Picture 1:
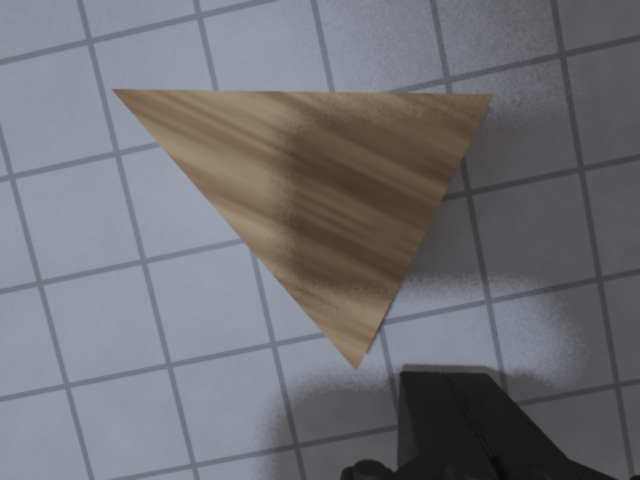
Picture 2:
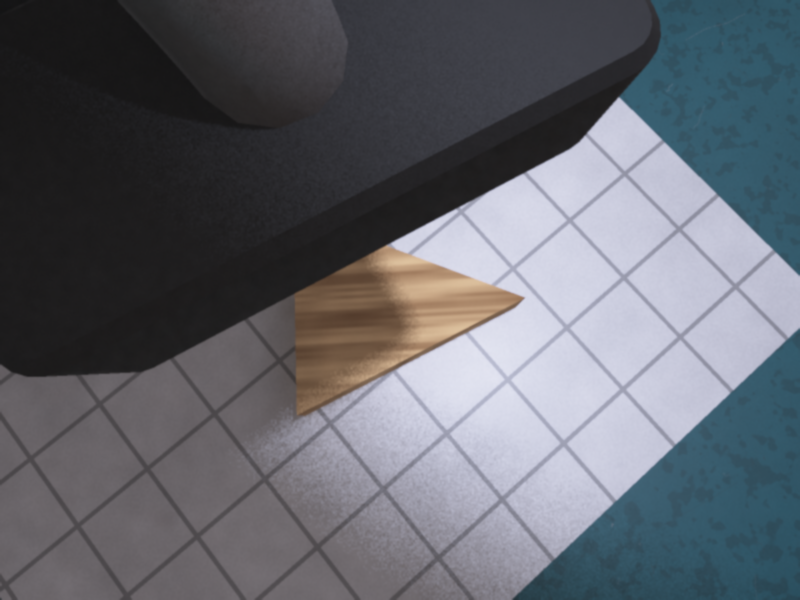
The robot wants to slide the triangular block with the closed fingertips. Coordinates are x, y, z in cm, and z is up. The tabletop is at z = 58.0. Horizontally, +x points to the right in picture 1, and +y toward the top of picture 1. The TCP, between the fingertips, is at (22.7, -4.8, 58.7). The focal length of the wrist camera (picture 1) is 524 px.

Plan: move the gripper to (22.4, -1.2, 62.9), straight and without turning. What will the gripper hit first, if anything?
Nothing
